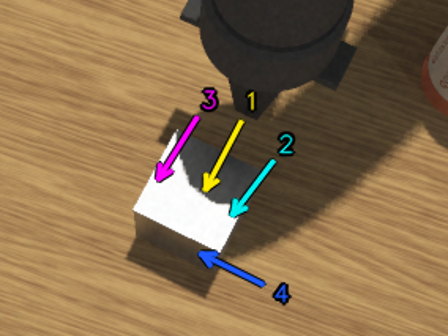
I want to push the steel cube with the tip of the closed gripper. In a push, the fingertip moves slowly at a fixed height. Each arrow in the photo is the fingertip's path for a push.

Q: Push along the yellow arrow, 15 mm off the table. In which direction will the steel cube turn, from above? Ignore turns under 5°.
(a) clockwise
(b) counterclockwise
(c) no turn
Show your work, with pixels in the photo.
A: The push goes from [241, 121] to [205, 189].
In the photo, it goes mostly down.
The center of mass is at [195, 204]. Projected to the push's height, it's at [194, 210].
The push's line passes through the center of mass.
Pushing down, through the center of mass, slides it with almost no turn.
Answer: c
